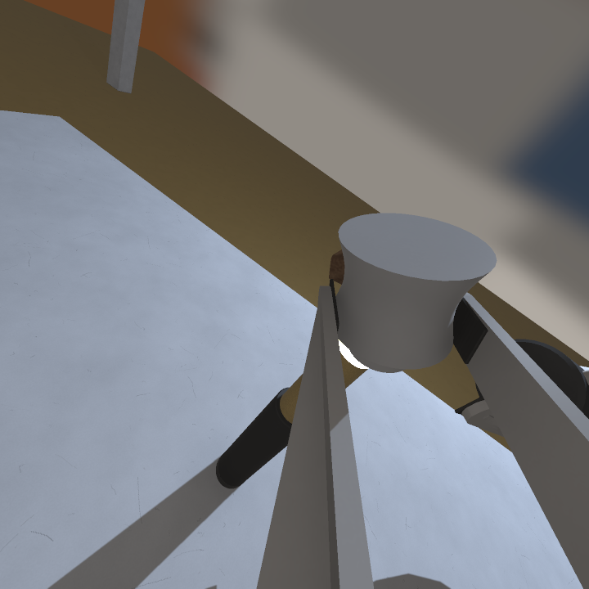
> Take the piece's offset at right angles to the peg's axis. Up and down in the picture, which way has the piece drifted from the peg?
Down

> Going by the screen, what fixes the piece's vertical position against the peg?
Bring it higher

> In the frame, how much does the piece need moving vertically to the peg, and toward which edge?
6.4 mm, toward the top edge

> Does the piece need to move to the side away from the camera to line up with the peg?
Yes

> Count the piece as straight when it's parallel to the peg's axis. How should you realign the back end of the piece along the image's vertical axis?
Tilt it down

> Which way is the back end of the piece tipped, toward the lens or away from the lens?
Toward the lens

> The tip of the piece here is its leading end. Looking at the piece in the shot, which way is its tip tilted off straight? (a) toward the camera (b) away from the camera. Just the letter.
b
